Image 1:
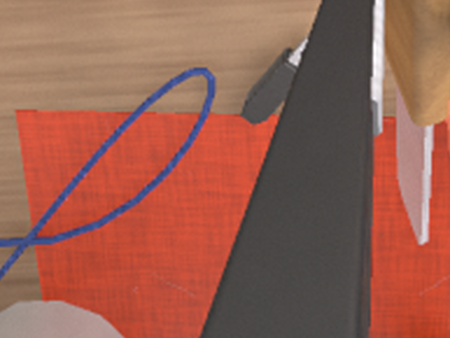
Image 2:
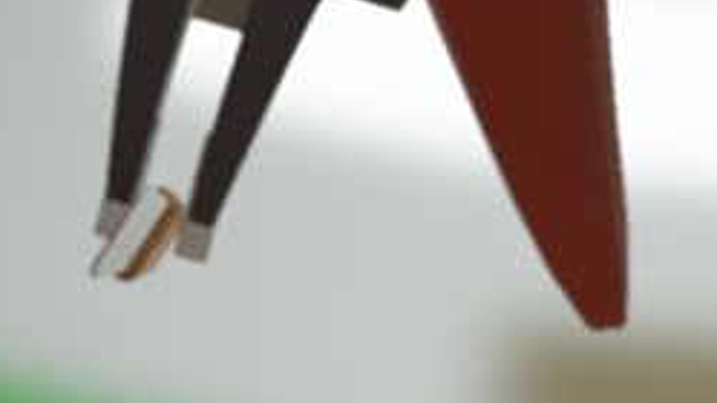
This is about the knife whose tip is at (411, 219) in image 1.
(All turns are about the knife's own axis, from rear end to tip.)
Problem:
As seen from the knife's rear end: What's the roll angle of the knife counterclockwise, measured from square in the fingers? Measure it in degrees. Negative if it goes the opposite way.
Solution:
20
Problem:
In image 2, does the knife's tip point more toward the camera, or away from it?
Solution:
Toward
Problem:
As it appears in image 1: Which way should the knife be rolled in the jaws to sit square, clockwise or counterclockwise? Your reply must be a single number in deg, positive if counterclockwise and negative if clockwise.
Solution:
-20
